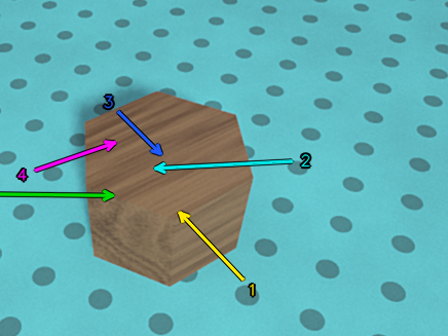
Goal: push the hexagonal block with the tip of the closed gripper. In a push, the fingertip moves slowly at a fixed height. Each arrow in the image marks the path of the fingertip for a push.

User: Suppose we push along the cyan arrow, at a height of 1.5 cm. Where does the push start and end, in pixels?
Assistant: From (291, 161) to (156, 168)

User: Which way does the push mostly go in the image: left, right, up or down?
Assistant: left

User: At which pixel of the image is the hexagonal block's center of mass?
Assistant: (163, 187)

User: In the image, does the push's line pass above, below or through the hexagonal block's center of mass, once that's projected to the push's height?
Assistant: Above it

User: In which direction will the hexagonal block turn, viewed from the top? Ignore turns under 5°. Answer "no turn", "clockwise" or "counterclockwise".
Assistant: counterclockwise
